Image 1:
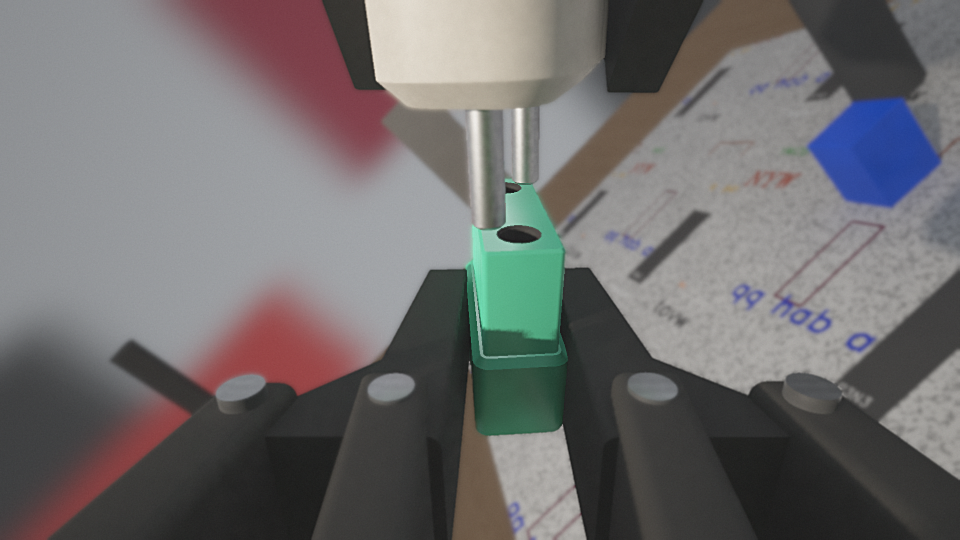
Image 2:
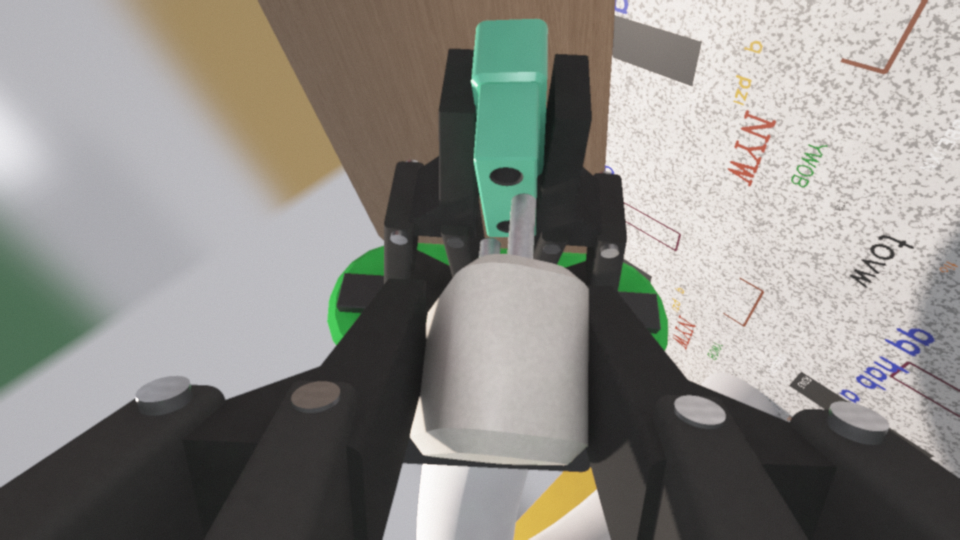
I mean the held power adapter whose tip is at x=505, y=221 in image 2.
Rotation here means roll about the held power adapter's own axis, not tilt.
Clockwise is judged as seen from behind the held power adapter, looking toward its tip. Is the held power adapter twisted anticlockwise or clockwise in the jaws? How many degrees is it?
17 deg clockwise
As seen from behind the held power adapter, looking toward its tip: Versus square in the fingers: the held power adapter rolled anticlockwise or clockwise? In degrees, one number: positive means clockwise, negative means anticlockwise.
17
